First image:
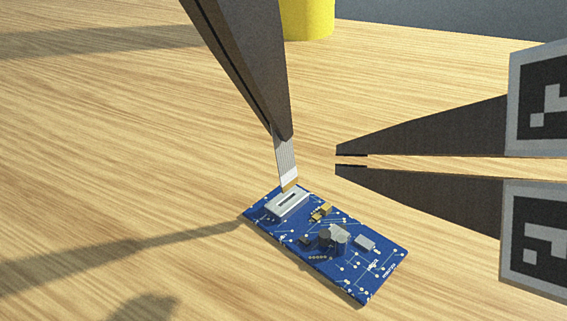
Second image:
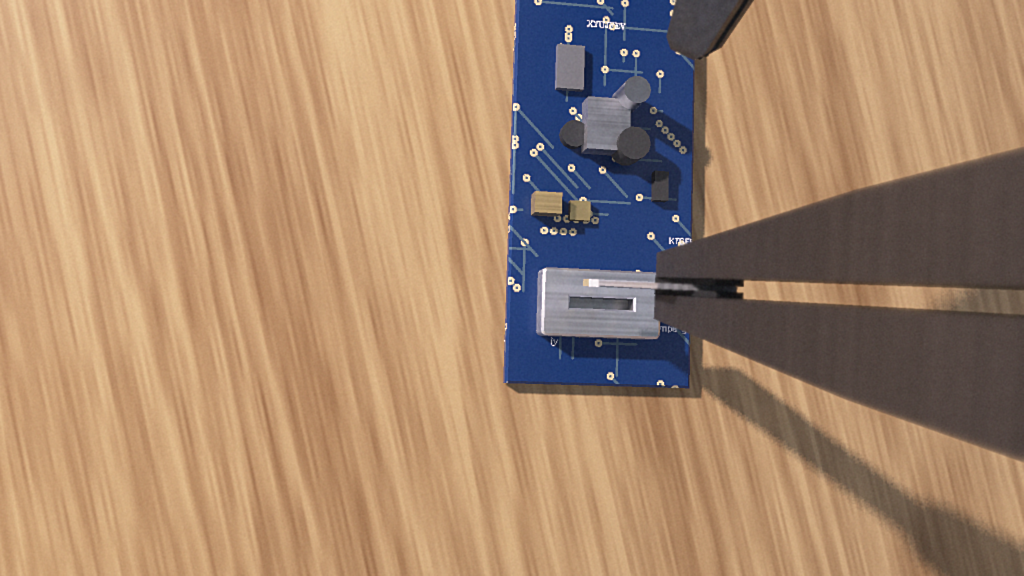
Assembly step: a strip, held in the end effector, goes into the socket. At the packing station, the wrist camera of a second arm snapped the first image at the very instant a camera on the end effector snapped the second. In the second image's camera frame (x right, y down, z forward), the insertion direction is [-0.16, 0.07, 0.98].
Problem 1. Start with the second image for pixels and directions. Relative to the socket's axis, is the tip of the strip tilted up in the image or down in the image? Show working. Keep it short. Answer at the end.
Tip at (614, 283)
30 mm back along its center line: (673, 286)
If it were straight, that would be at (672, 266)
The difference has a component of 19.7 px down in the image
At about 7.34 px/mm, that's 19.7 / 7.34 = 2.7 mm
Its back end leans asin(2.7 / 30) = 5° that way, so its tip points up in the image
So: up
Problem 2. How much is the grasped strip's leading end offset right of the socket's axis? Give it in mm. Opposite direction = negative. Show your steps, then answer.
Tip at (614, 283), socket at (602, 303)
Gap along the axis ≈ 9.4 mm
Pushed straight in, it lands at (600, 288)
Its miss has a component of 1.9 px left
Scale that way ≈ 5.57 px/mm
Offset = 1.9 / 5.57 = 0.3 mm
So: -0.3
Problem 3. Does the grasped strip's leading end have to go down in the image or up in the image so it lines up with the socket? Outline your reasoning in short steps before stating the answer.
Tip at (614, 283), socket at (602, 303)
Gap along the axis ≈ 9.4 mm
Pushed straight in, it lands at (600, 288)
Its miss has a component of 15.2 px up in the image
Scale that way ≈ 5.72 px/mm
Offset = 15.2 / 5.72 = 2.7 mm
So: down
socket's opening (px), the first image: (286, 199)
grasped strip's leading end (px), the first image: (290, 187)
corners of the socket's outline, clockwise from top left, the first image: (277, 204), (292, 192), (295, 193), (280, 206)
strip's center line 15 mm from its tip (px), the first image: (286, 162)
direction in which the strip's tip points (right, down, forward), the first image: [0.13, 0.80, 0.58]
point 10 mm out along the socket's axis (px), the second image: (617, 299)
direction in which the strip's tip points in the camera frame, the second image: [-0.17, -0.02, 0.99]
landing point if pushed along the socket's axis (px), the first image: (291, 201)
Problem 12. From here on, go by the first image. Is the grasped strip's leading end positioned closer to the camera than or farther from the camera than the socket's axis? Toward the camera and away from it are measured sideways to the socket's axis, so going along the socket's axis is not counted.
closer
